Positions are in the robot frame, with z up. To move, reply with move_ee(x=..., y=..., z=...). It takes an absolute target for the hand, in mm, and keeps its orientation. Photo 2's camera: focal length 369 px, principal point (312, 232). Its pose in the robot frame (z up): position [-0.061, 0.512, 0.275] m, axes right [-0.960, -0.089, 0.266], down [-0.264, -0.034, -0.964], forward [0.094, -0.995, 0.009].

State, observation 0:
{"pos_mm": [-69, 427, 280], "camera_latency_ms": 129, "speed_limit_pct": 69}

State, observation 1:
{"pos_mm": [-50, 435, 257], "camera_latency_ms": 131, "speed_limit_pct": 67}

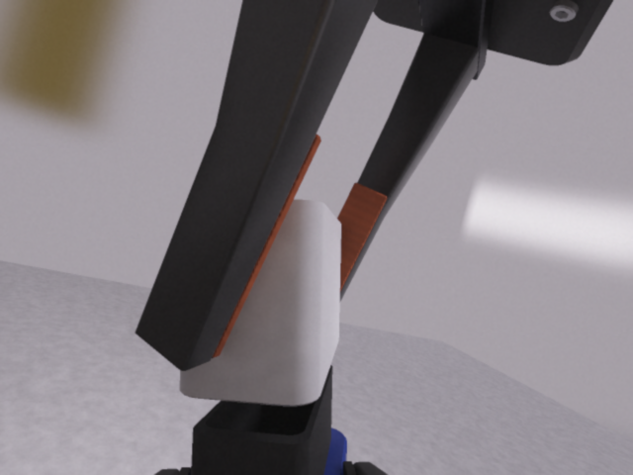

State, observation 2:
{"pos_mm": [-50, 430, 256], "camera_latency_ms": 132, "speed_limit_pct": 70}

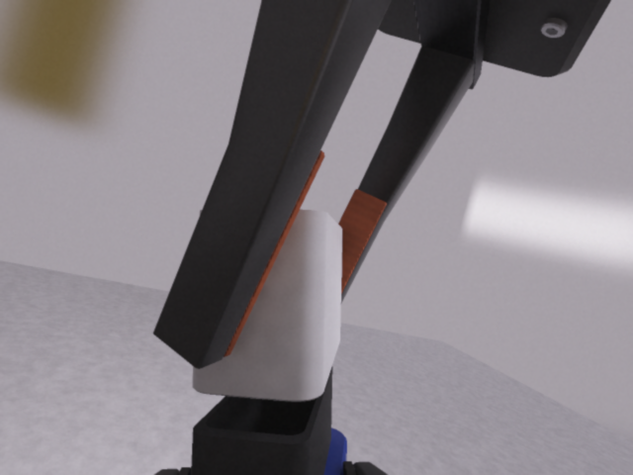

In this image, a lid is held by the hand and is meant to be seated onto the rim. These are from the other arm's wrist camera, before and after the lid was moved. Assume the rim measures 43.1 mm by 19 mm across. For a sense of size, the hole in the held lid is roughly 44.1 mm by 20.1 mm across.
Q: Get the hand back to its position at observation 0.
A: move_ee(x=-69, y=427, z=280)
